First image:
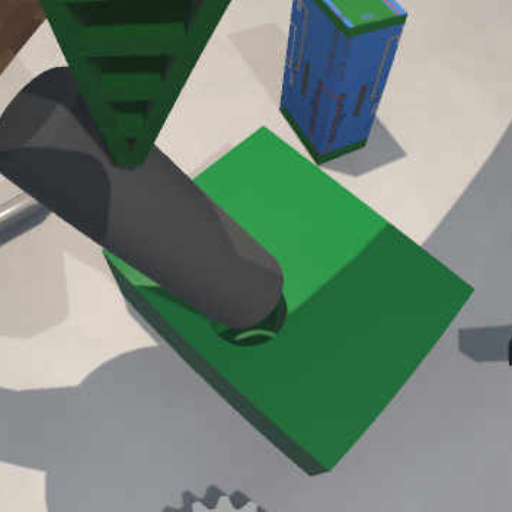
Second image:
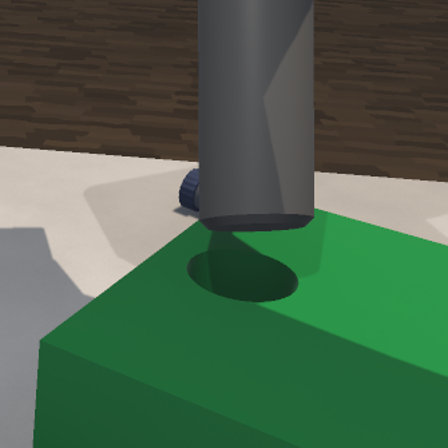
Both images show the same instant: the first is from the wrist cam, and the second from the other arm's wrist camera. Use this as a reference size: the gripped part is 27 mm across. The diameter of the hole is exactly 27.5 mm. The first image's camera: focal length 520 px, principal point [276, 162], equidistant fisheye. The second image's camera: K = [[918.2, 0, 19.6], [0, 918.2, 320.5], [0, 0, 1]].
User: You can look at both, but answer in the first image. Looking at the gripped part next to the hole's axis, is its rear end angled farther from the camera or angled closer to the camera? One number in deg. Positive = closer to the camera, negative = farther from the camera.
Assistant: 0
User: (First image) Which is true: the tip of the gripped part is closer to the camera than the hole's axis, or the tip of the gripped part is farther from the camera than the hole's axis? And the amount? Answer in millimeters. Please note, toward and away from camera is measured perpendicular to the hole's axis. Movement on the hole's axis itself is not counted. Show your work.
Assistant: The first image: leading end at [248, 290], hole at [246, 308]
The second image: leading end at [255, 227], hole at [242, 274]
Let g be the gap along the axis, d the offset away from the first image's camera, and s the offset to the right in the first image
s ≈ 0.1 mm
In the first image it looks 5.6 mm out along the axis: 0.35 g + 0.94 d = 5.6
In the second image it looks 11.6 mm out along the axis: 0.89 g + 0.17 d - 0.42 s = 11.6
Solving: g = 12.9 mm, d = 1.2 mm
So: Farther, 1.2 mm
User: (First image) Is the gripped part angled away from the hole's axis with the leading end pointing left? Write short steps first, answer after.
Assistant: Leading end at [248, 290]
50 mm back along its center line: [150, 215]
If it were straight, that would be at [254, 209]
The difference has a component of 105.9 px left
At about 4.11 px/mm, that's 105.9 / 4.11 = 25.8 mm
Its rear end leans asin(25.8 / 50) = 31° that way, so its leading end points right
So: No
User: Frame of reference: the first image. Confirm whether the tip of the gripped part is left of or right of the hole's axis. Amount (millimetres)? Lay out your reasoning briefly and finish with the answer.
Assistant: Leading end at [248, 290], hole at [246, 308]
Gap along the axis ≈ 12.8 mm
Pushed straight in, it lands at [247, 304]
Its miss has a component of 0.2 px right
Scale that way ≈ 2.95 px/mm
Offset = 0.2 / 2.95 = 0.1 mm
So: Right, 0.1 mm
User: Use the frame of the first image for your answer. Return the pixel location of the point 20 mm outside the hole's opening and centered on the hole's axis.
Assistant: [248, 285]
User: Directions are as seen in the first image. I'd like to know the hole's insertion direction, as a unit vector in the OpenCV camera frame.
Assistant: [-0.08, 0.59, 0.80]
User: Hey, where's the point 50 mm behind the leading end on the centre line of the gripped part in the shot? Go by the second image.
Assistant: [255, 20]
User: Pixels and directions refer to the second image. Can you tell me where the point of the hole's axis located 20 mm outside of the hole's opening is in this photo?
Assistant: [256, 200]
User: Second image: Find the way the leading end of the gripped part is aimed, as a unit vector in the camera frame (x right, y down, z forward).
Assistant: [0.01, 1.00, 0.01]
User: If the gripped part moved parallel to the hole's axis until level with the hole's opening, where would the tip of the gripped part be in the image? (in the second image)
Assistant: [246, 274]
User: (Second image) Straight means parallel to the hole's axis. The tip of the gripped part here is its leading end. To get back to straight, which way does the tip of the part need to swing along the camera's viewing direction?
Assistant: Away from the camera
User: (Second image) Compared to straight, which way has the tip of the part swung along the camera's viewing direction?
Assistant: Toward the camera
